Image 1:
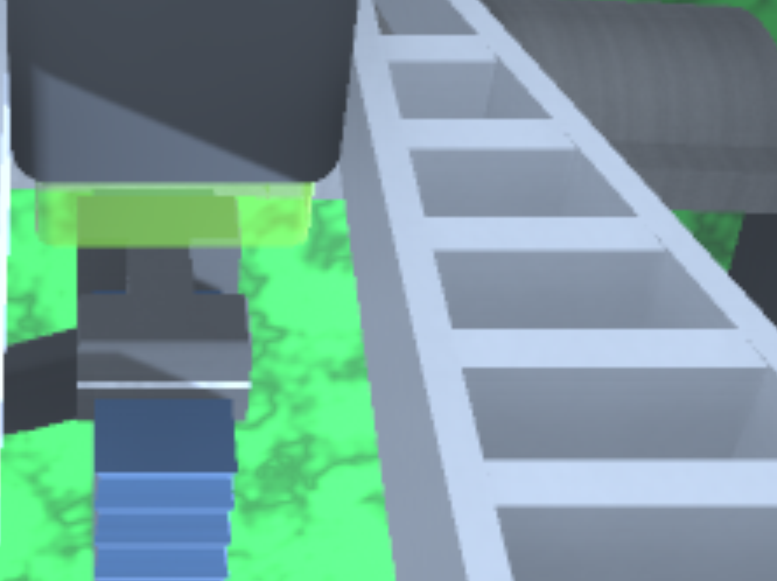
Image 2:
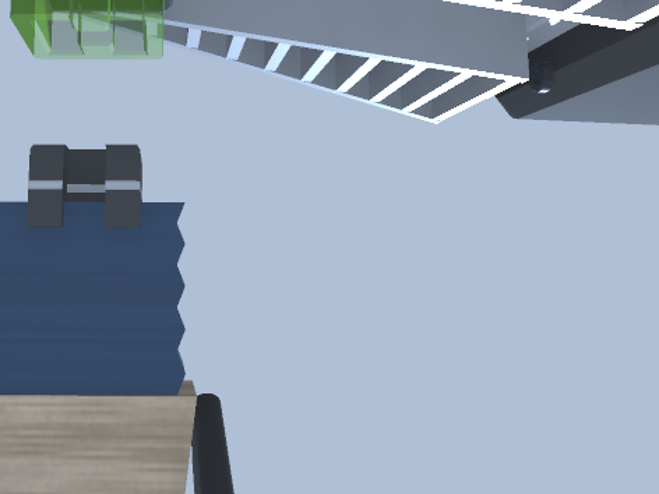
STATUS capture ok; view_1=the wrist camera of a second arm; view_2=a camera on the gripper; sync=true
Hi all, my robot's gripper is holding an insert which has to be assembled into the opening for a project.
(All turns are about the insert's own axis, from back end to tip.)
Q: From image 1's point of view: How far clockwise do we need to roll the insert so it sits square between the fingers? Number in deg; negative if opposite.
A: 0.0
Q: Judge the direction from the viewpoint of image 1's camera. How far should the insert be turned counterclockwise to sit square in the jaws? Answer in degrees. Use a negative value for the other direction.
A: 0.0
